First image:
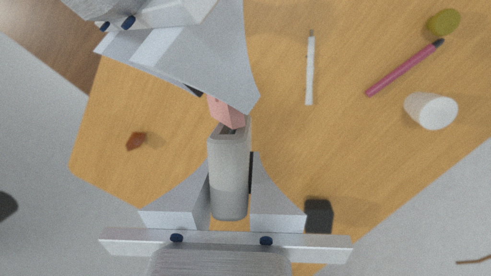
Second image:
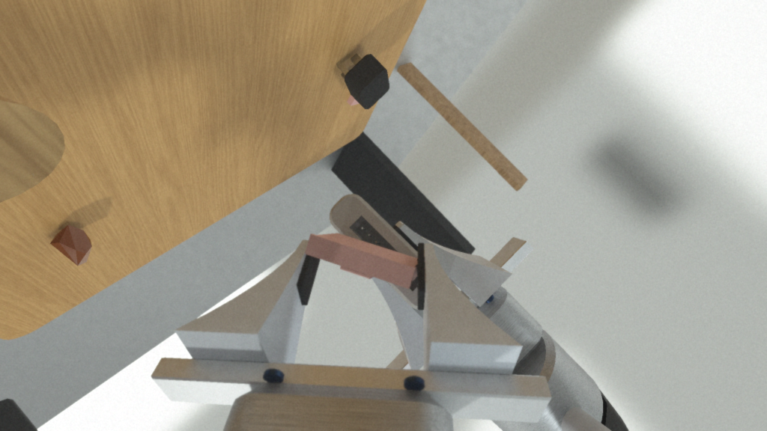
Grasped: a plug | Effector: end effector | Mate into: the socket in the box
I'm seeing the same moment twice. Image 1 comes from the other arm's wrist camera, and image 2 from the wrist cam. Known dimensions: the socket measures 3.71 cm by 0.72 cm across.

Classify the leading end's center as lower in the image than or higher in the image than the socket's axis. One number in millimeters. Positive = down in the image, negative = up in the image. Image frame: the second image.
0.7
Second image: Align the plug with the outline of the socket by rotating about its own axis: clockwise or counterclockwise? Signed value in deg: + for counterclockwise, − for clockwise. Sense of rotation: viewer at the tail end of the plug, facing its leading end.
-27.1
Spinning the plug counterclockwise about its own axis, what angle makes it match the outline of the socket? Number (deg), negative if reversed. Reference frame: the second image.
-27.1
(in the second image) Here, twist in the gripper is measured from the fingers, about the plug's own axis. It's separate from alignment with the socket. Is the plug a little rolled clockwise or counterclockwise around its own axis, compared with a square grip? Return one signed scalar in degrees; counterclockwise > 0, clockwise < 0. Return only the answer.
-15.0
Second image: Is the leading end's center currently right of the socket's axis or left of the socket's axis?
Left
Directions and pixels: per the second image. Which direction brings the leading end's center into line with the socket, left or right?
Right
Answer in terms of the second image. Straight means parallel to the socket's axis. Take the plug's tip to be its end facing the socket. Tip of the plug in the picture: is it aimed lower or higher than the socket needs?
higher
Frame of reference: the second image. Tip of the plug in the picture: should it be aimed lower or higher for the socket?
lower
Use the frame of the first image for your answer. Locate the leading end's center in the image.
[226, 120]
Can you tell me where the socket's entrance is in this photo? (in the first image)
[231, 124]
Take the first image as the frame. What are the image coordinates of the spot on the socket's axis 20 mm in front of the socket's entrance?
[230, 84]
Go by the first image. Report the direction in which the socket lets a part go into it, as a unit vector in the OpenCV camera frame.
[0.01, 0.95, 0.31]
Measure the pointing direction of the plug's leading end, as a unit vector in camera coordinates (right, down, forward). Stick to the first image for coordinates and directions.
[0.17, 0.93, 0.34]
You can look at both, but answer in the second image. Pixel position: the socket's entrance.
[386, 252]
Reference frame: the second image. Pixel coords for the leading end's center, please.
[376, 253]
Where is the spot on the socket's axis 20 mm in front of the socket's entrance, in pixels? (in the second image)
[378, 248]
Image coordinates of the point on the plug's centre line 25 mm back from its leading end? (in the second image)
[359, 260]
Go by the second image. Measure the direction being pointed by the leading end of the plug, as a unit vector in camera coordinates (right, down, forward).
[0.22, 0.01, 0.98]
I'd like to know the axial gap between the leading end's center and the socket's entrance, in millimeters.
1.2 mm
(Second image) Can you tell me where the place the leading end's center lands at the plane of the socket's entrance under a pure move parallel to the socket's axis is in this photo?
[377, 254]
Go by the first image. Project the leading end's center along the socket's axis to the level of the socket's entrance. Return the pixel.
[226, 123]
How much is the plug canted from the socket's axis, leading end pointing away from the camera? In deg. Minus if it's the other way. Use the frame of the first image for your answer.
1.4
